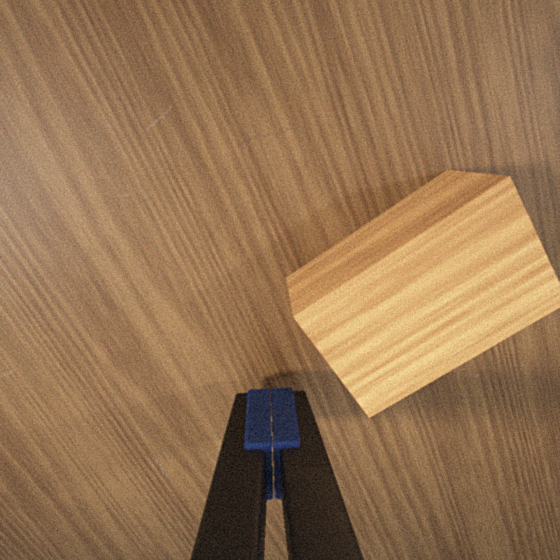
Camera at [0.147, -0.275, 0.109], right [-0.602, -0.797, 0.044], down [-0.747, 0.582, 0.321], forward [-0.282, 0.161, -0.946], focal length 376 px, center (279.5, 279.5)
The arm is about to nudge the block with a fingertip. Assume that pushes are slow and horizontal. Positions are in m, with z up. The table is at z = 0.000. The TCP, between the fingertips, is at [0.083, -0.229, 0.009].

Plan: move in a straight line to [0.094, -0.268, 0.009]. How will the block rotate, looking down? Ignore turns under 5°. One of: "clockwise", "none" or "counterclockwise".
none
